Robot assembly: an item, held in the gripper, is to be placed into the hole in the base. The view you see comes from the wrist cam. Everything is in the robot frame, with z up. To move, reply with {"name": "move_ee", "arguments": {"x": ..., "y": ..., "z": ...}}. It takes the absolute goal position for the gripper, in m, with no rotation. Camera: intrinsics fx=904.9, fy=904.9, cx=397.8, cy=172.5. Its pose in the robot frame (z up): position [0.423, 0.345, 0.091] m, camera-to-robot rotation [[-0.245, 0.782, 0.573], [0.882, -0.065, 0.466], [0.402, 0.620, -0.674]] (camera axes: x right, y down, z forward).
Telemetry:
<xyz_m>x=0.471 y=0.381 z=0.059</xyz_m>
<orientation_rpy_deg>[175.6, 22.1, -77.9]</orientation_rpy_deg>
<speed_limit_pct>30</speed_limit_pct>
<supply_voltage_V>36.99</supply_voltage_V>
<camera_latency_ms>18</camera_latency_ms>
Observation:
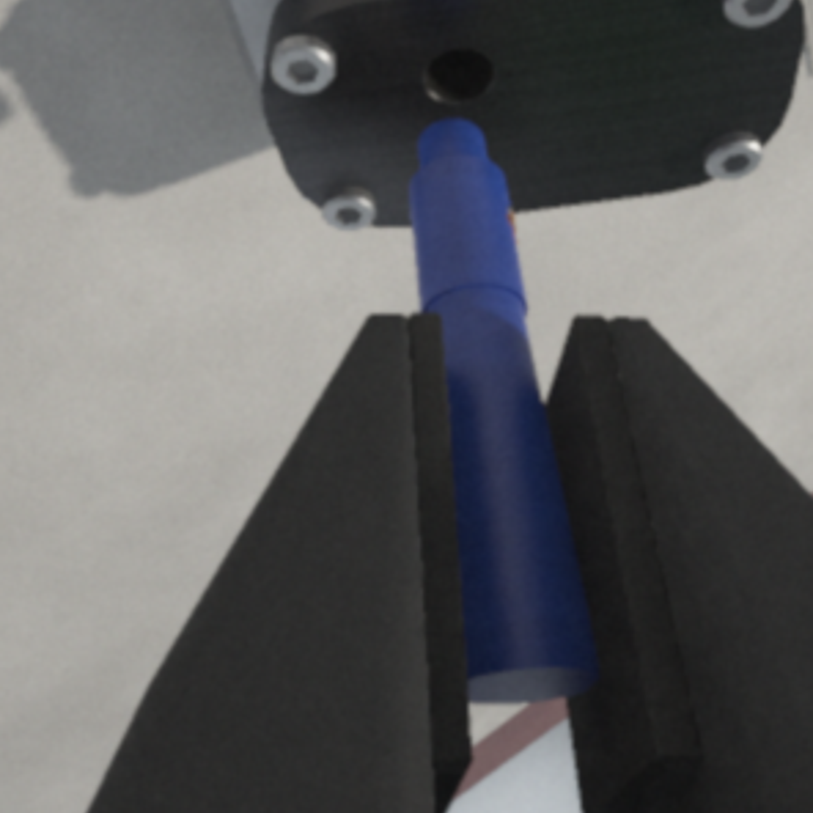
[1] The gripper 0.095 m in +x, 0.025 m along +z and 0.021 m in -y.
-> {"name": "move_ee", "arguments": {"x": 0.566, "y": 0.360, "z": 0.084}}
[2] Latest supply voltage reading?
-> 36.99 V
